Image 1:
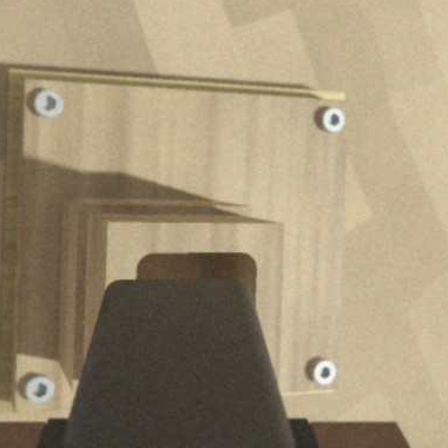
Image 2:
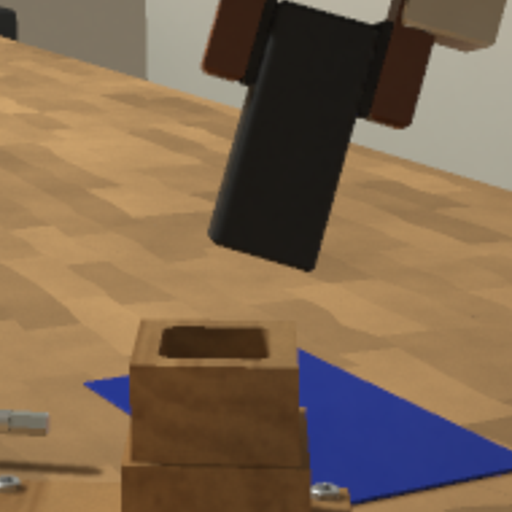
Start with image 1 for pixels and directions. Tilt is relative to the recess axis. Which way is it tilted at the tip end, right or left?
right
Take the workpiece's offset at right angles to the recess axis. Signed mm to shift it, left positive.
-9.3 mm
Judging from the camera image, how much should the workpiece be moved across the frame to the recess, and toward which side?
9.3 mm toward the right
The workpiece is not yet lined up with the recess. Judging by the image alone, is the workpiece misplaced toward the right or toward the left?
Toward the left
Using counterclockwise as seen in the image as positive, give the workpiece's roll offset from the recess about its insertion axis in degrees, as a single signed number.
3
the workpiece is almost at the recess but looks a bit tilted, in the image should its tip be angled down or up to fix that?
its tip should be angled down.
